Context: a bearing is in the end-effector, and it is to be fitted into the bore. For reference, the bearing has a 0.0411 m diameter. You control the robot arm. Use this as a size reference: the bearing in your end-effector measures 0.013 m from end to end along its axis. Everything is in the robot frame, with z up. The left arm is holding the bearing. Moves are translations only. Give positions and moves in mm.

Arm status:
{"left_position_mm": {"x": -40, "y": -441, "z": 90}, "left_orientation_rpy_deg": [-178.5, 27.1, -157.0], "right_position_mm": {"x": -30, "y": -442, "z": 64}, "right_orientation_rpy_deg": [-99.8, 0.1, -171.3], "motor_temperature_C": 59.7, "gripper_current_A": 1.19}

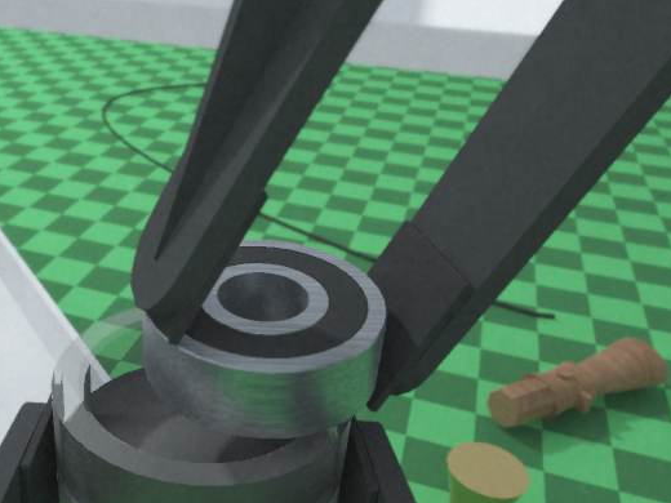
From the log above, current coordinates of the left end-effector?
{"x": -40, "y": -441, "z": 90}

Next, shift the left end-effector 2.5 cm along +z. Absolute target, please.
{"x": -40, "y": -441, "z": 115}
